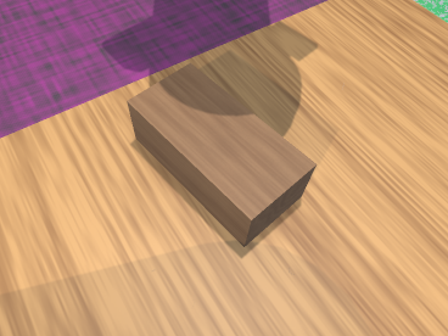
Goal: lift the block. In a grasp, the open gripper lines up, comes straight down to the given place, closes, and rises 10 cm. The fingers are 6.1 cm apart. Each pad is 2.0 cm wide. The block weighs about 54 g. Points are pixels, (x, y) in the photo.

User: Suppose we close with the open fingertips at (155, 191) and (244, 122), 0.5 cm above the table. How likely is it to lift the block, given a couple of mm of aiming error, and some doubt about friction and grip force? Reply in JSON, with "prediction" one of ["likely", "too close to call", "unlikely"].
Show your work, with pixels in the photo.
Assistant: Way in: clear.
The fingers overlap it by 2.4 cm from their tips.
Width at the pads: 3.8 cm
Once gripped, the pads press on it head-on.
Weight: about 54 g
Center of mass: (215, 149), 0.7 cm horizontally from the middle of where it's gripped
The pads can hold that.
Answer: {"prediction": "likely"}
